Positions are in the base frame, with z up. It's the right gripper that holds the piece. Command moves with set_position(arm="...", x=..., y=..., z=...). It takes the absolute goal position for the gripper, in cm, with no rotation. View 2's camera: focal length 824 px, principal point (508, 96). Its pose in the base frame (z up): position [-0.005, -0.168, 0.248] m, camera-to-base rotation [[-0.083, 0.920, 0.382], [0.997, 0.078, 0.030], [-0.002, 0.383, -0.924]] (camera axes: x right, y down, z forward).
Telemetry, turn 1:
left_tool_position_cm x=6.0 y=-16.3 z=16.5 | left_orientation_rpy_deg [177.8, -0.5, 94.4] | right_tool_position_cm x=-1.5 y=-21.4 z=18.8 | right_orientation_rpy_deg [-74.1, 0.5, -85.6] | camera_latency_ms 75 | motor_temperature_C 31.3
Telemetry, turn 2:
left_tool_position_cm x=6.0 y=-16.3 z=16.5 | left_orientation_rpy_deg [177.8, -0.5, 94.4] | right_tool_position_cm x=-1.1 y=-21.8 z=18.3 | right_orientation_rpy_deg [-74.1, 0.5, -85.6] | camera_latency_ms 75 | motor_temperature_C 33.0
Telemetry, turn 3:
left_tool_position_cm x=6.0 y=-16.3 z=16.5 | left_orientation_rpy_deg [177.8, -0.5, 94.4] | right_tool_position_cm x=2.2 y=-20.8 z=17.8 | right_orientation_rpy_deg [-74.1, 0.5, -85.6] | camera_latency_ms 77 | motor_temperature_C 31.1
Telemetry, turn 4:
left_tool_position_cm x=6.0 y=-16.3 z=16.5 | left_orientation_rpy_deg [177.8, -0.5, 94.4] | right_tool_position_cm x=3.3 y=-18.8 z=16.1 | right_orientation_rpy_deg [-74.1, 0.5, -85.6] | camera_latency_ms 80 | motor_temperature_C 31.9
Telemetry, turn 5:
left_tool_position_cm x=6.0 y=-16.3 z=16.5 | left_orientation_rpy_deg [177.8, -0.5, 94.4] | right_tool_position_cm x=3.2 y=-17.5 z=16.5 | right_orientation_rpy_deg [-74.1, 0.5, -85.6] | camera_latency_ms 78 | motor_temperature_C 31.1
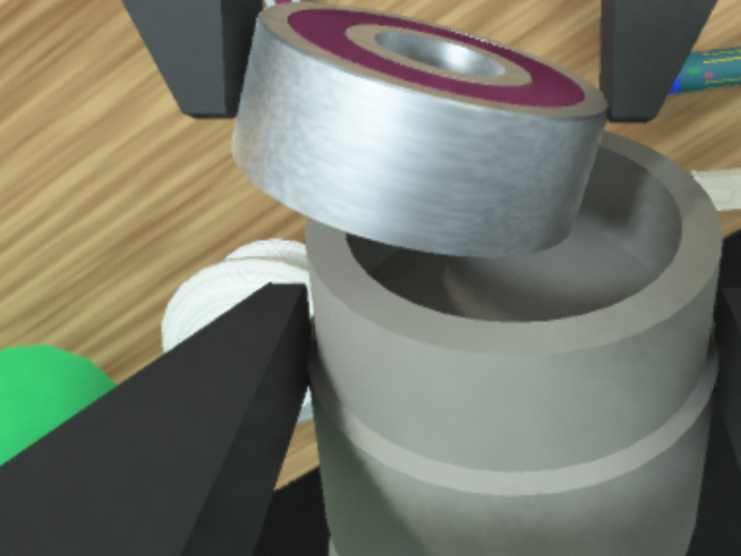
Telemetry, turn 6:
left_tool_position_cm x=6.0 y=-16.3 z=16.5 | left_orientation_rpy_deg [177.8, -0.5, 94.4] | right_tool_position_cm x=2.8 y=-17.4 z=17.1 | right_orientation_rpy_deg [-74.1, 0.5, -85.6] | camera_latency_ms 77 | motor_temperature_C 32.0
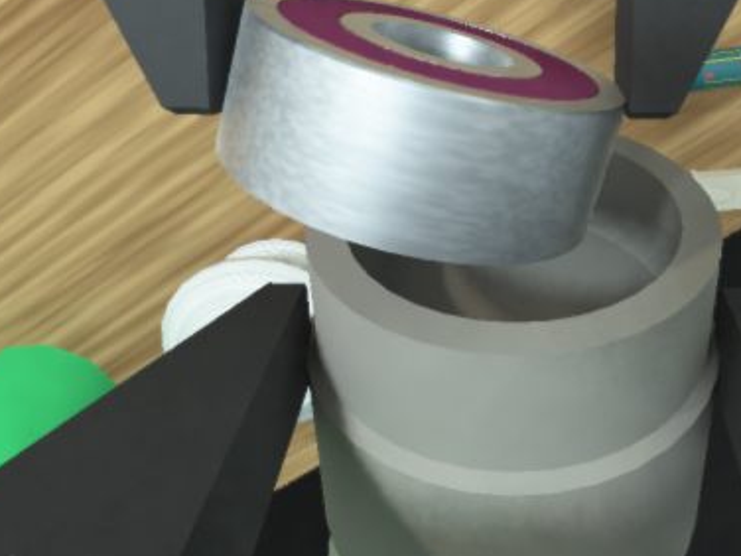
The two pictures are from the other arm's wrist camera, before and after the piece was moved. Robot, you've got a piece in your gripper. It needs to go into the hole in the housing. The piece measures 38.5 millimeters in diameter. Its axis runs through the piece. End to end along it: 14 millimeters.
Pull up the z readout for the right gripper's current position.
17.1

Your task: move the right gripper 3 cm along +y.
set_position(arm="right", x=2.8, y=-14.4, z=17.1)

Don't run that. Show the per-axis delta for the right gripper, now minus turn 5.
x=-0.4 y=0.1 z=0.6
